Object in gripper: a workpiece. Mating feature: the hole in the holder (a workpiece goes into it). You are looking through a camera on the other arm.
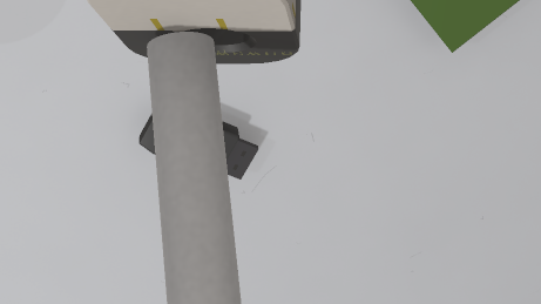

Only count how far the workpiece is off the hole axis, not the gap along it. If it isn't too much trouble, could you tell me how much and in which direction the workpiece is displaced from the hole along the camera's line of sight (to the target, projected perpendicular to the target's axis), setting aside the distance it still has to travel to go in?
1 mm toward the camera
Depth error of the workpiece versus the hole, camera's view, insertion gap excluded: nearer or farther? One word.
nearer
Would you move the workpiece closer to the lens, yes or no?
No
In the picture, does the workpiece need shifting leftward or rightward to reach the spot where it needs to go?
It needs shifting rightward.
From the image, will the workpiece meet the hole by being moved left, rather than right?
No
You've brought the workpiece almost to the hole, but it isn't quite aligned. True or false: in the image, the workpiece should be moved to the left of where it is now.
False
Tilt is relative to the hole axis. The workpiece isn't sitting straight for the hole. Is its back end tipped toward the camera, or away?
Toward
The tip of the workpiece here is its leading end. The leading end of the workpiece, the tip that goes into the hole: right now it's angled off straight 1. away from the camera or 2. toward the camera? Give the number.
1
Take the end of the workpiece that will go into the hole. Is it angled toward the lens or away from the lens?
Away from the lens
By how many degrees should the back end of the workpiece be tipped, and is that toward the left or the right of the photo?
8.2°, toward the left.
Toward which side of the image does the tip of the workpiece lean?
Left
